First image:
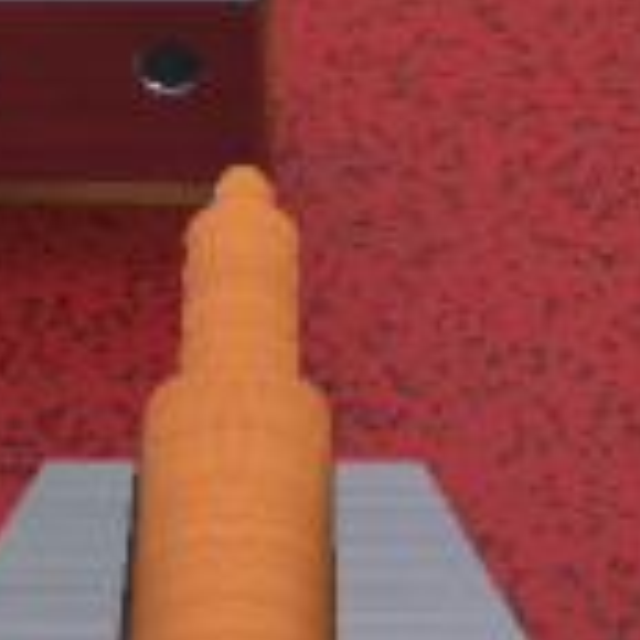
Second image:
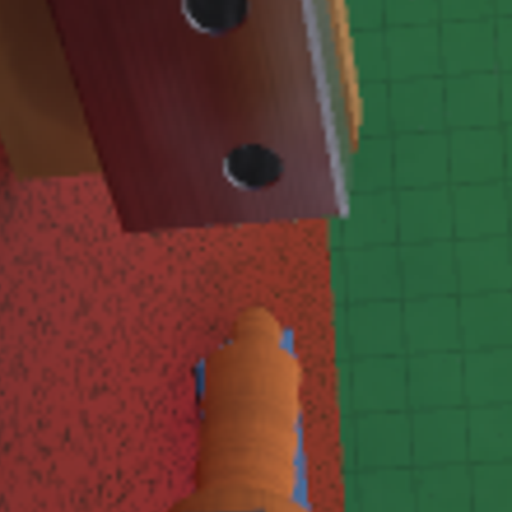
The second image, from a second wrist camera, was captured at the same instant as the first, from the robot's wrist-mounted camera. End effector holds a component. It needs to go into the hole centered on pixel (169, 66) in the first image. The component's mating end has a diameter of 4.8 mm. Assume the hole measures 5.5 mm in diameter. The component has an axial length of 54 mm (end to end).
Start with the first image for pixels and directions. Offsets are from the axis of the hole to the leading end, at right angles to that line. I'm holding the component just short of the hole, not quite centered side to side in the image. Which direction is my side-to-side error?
Rightward.
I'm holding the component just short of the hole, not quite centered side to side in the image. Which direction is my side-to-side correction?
Leftward.
